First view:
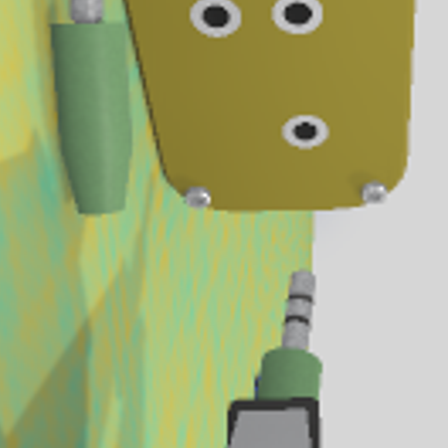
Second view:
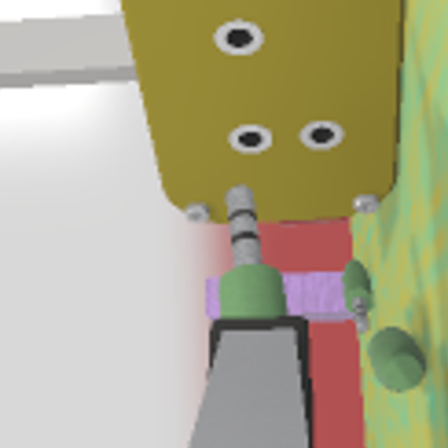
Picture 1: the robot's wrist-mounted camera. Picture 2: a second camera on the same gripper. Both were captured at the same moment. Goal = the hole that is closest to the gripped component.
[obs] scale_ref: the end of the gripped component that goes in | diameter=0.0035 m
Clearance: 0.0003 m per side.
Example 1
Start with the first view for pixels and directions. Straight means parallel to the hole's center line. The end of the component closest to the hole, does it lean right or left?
It leans right.
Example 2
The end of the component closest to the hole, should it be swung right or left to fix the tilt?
It should be swung left.
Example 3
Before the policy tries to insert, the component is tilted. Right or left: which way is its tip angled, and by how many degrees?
Right, 6 degrees
